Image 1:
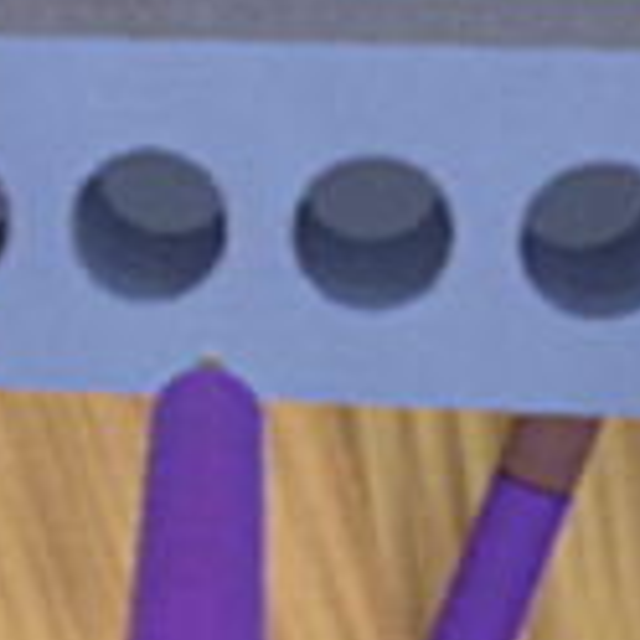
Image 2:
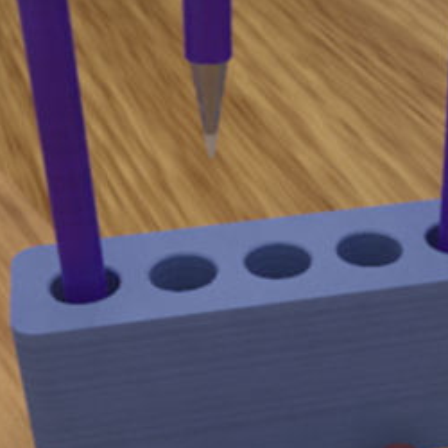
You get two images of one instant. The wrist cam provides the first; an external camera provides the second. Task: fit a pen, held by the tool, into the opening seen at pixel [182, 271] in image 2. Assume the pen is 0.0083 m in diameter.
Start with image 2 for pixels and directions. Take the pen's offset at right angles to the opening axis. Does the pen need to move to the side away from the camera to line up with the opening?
Yes
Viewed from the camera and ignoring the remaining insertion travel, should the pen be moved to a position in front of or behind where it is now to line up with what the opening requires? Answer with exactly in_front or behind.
behind
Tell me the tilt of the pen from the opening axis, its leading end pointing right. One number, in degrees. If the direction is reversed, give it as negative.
-2
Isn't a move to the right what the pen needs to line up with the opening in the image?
No
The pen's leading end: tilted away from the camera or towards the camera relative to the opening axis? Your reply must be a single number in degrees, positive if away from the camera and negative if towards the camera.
1
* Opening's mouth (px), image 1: x=148, y=228
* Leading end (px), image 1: x=209, y=355
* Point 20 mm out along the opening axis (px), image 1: x=132, y=278
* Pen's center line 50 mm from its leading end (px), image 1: x=200, y=554
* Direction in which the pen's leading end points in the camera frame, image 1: [0.17, -0.26, 0.95]
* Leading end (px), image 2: x=211, y=156
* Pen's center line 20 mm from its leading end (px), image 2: x=208, y=51
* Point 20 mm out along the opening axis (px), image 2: x=174, y=181
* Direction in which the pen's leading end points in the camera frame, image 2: [-0.03, 0.84, 0.55]
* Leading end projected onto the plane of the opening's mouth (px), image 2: x=219, y=279
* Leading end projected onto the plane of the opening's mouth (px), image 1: x=223, y=281
